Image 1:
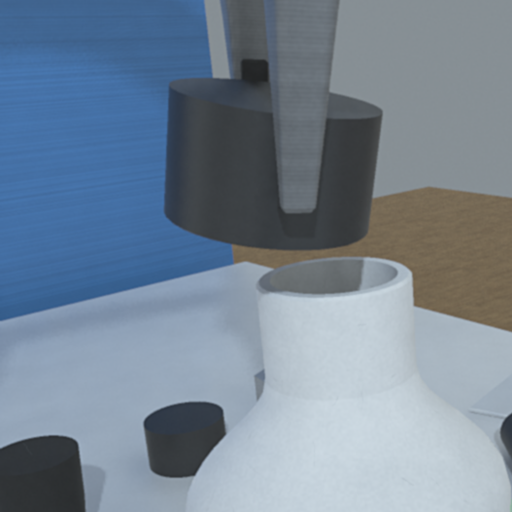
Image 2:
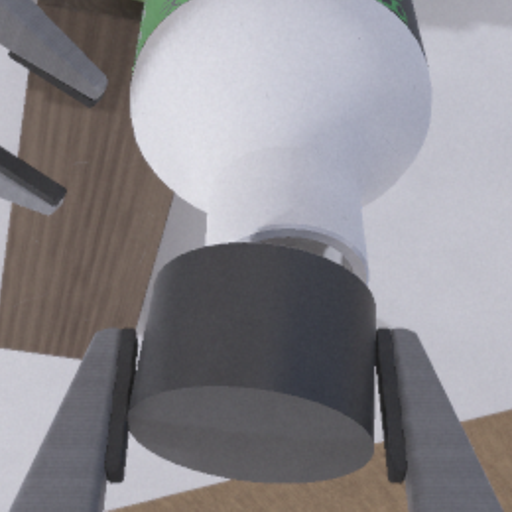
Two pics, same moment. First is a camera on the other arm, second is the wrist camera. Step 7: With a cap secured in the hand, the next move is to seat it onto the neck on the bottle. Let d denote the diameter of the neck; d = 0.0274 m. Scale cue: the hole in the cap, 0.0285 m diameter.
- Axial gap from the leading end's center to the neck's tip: 12 mm
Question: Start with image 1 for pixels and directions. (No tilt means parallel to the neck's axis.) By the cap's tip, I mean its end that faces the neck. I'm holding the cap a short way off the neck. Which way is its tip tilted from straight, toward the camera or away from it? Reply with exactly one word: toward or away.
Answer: away
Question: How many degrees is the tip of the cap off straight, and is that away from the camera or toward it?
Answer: 4°, away from the camera
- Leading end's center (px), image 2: (264, 300)
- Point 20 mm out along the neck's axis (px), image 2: (290, 392)
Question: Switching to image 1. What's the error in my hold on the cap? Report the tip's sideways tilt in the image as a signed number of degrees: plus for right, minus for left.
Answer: -10°
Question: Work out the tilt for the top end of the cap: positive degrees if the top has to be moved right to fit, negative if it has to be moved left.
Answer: -10°
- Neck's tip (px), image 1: (334, 275)
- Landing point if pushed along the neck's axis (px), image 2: (263, 237)
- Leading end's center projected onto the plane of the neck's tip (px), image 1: (275, 289)
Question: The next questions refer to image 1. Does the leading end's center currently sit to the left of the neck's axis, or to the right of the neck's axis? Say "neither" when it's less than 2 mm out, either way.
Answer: Left
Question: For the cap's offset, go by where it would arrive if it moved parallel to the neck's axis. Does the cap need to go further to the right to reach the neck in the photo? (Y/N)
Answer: Y
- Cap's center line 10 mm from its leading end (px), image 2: (257, 366)
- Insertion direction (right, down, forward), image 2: [0.00, -0.60, 0.80]
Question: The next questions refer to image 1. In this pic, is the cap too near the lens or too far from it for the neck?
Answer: Too near
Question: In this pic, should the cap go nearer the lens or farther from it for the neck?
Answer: Farther
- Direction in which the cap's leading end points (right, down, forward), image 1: [-0.15, 0.93, 0.33]
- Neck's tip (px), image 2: (286, 282)
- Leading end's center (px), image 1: (268, 219)
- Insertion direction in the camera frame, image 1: [0.03, 0.95, 0.30]
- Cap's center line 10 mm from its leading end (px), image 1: (273, 159)
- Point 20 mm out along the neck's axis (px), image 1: (325, 162)
